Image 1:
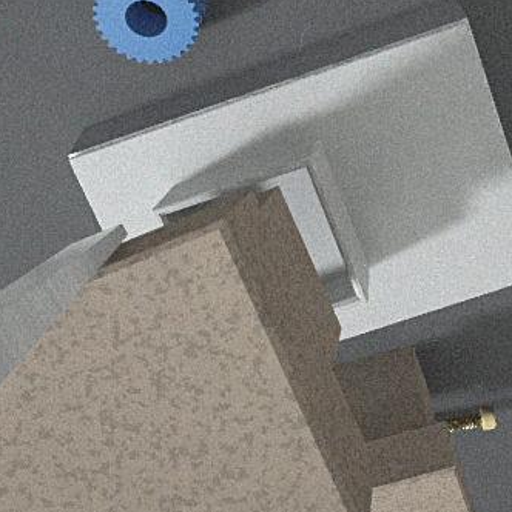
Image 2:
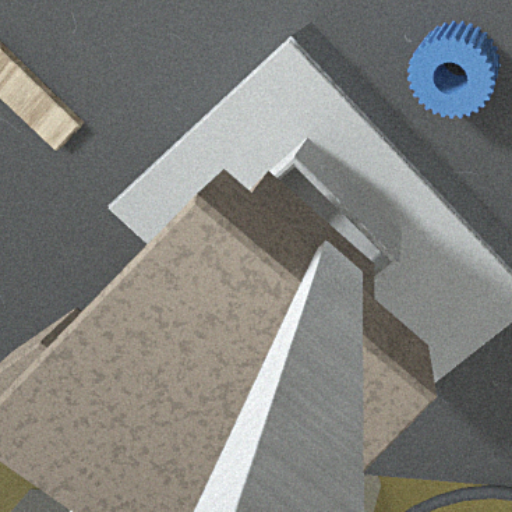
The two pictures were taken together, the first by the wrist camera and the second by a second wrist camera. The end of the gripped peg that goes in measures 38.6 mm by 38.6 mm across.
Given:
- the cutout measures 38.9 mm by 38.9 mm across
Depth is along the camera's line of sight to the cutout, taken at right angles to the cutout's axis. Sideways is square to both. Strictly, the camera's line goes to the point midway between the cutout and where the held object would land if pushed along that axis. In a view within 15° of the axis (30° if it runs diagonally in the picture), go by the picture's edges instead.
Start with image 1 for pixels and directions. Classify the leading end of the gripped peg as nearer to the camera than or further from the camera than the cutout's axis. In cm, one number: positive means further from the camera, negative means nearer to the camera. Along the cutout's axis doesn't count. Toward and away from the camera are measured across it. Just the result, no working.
0.27
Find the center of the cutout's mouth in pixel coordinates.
(262, 257)
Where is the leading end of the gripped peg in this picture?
(238, 286)
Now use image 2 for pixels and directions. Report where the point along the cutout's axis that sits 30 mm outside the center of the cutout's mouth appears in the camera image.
(264, 320)
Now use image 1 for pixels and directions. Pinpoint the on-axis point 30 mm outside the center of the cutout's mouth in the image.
(236, 325)
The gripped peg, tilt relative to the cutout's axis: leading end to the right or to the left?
Right
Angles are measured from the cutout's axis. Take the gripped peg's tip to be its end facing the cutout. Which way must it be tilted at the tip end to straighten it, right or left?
left
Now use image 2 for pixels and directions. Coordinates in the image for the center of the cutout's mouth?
(293, 257)
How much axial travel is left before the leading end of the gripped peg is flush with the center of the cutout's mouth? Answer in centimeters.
1.16 cm
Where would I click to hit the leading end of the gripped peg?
(272, 269)
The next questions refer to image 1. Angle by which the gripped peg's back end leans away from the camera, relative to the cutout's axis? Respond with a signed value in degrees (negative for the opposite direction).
-5
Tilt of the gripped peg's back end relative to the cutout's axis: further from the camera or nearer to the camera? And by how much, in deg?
5° nearer
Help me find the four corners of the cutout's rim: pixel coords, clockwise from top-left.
(163, 216), (305, 168), (356, 297), (221, 342)
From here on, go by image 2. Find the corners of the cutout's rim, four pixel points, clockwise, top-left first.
(197, 253), (294, 167), (387, 261), (292, 340)
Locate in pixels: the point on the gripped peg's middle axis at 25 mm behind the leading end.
(252, 317)
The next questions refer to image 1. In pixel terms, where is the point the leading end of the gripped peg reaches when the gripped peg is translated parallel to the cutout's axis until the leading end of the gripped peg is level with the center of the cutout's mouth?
(248, 262)
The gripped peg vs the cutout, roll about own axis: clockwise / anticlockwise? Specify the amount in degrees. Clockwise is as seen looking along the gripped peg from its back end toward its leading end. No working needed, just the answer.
4° anticlockwise
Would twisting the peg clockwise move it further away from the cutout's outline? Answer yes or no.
No
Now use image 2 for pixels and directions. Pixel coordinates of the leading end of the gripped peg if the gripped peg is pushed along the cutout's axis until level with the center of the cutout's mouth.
(283, 248)
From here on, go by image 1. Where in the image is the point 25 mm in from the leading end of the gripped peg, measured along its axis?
(204, 338)
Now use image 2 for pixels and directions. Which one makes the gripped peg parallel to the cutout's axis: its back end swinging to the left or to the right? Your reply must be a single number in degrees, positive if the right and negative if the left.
-2
